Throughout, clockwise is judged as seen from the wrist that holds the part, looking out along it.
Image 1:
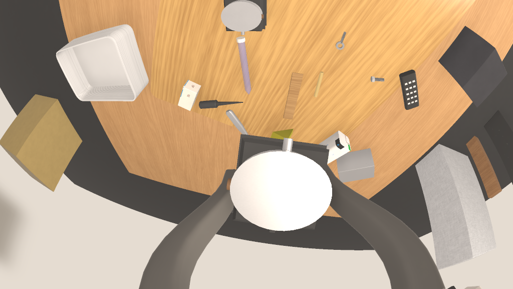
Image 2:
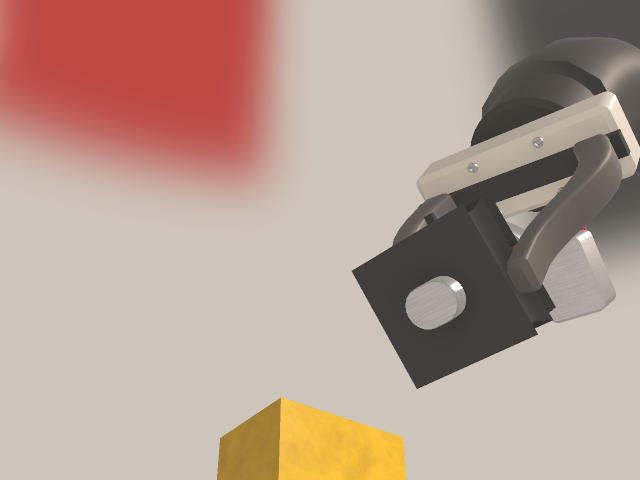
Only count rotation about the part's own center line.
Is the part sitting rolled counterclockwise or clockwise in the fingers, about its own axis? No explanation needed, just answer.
Clockwise
